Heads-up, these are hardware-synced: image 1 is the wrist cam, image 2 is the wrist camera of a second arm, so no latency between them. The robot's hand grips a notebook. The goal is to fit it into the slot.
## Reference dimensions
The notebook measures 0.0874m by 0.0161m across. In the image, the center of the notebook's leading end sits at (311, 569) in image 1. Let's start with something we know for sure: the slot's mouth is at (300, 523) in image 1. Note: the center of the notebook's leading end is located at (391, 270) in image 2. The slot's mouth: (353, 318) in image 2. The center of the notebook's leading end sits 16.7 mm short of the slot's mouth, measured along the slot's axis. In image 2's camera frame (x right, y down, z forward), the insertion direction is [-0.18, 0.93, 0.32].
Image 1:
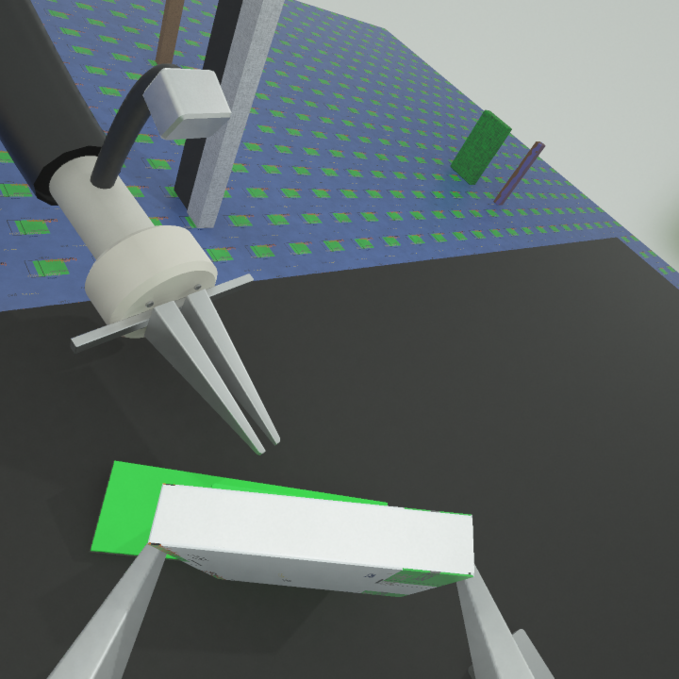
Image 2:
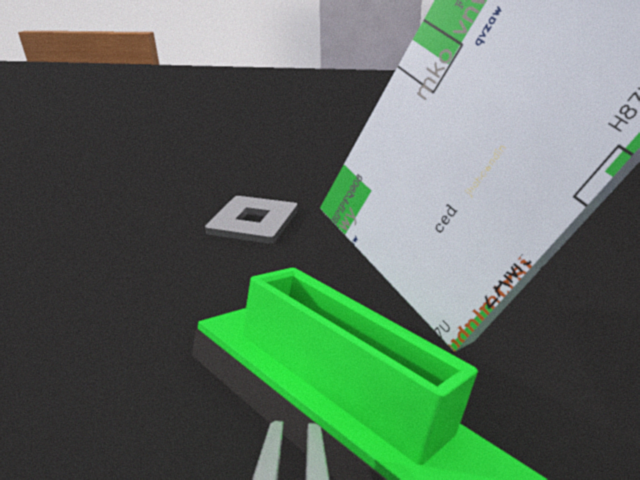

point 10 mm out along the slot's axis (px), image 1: (307, 520)
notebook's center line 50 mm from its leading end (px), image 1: (312, 558)
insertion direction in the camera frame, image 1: [-0.40, 0.42, 0.81]
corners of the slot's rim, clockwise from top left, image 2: (264, 279), (293, 272), (461, 367), (437, 383)
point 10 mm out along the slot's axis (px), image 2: (358, 297)
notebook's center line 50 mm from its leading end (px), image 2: (456, 177)
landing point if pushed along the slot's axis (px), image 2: (382, 304)
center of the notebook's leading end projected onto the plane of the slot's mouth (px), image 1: (299, 571)
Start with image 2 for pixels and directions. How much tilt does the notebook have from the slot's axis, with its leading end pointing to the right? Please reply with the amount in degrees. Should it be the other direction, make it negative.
-18
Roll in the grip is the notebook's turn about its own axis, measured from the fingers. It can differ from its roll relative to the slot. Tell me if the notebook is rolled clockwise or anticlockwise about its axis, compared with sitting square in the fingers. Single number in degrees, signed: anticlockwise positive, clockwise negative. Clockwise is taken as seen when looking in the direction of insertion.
-2
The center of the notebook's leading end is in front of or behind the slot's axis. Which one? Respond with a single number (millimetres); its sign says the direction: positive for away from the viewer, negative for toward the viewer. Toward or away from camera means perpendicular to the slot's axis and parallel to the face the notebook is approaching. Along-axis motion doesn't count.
+21
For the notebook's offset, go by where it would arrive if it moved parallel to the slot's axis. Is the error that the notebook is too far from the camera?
Yes
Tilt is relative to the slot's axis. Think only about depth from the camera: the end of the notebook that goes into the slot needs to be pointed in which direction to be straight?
Toward the camera
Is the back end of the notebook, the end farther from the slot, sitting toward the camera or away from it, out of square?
Toward the camera
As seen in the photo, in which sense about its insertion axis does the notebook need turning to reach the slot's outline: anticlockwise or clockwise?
anticlockwise
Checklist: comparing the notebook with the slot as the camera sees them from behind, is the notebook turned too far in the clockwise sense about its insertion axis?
Yes
